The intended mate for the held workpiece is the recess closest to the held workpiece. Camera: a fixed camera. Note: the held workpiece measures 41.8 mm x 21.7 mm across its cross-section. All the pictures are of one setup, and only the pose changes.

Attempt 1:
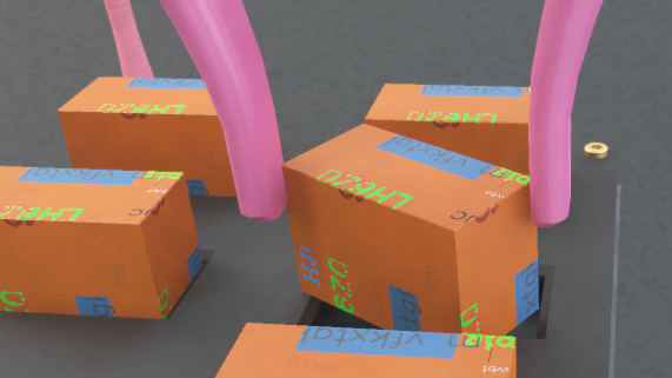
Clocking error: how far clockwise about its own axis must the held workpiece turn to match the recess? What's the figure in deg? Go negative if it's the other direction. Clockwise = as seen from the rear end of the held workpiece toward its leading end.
-32

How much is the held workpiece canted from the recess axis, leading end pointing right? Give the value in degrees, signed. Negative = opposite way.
2
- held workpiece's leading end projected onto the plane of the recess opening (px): x=418, y=303
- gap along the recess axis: 1 mm

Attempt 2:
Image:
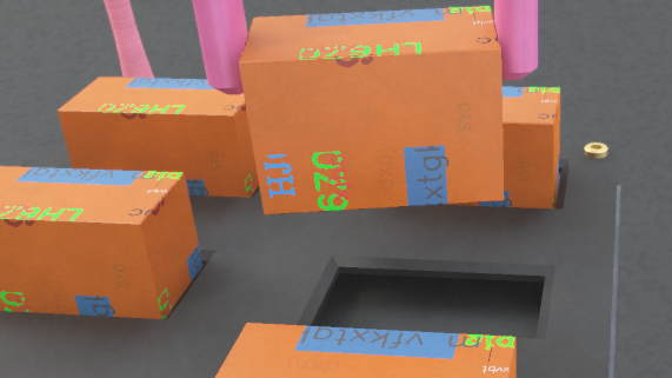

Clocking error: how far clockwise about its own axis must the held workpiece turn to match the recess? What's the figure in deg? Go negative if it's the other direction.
12

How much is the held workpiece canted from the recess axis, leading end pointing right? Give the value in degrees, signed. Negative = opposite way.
0
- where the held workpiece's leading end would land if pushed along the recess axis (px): x=394, y=292
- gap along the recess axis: 24 mm

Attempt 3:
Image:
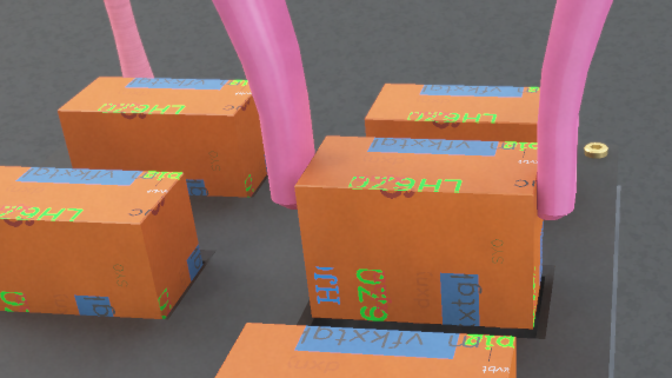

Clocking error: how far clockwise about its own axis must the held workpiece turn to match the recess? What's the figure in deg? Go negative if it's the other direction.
0

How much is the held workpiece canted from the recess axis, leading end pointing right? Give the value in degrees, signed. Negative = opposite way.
0
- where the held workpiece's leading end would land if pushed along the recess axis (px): x=431, y=294
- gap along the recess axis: 0 mm

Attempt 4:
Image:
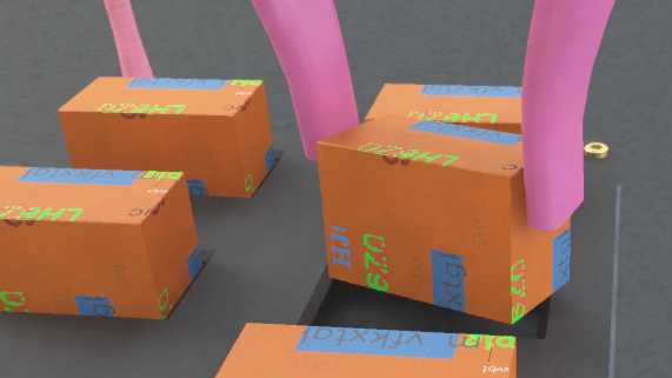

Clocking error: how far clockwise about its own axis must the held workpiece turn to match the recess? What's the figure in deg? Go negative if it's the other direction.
-25

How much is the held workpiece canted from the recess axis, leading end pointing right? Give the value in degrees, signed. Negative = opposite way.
-1
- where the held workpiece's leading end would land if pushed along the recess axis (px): x=448, y=290
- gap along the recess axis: 2 mm

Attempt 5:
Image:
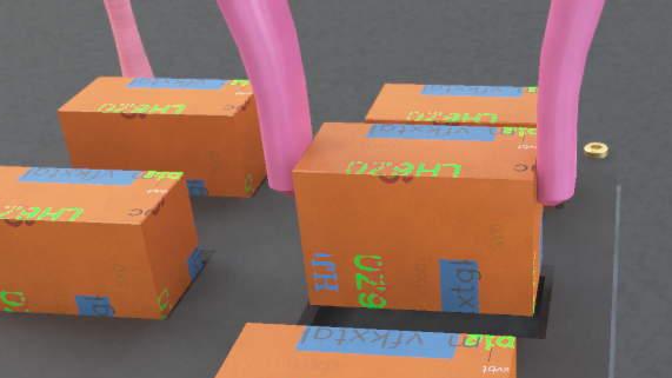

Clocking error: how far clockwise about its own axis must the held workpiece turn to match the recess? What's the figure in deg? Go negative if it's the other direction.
0

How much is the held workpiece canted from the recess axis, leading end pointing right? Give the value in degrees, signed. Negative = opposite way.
0
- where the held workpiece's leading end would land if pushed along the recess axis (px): x=431, y=294
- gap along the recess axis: 3 mm

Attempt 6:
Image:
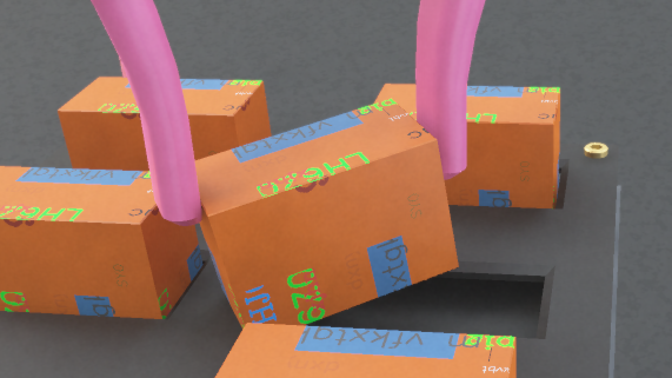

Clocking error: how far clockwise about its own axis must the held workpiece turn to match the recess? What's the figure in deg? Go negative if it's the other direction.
33

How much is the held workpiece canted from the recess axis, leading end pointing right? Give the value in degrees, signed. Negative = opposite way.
6
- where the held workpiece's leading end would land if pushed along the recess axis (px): x=341, y=292
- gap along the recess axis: 3 mm

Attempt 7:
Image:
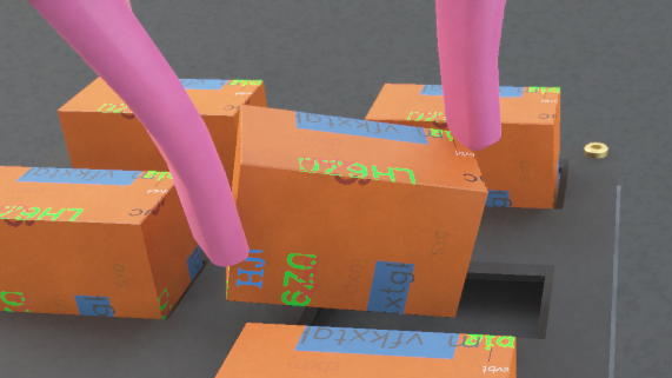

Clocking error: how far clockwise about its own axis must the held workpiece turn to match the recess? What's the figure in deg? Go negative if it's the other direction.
18

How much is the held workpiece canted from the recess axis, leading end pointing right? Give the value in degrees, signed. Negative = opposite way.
-14
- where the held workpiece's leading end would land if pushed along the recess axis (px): x=342, y=302
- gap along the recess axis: 6 mm

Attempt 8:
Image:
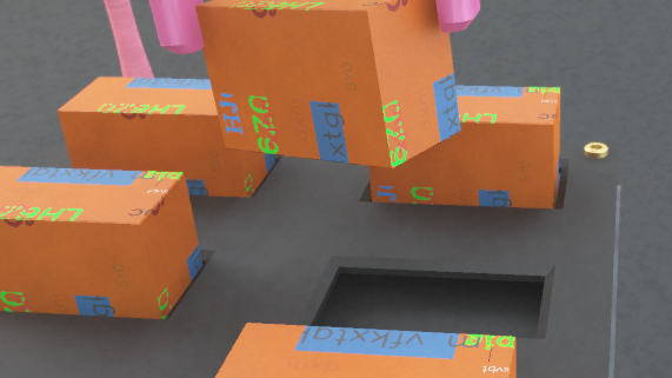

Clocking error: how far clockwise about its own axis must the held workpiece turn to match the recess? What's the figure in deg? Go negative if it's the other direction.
-25

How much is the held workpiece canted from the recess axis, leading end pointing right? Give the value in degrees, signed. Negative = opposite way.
4
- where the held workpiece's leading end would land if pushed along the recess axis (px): x=354, y=255
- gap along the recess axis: 26 mm
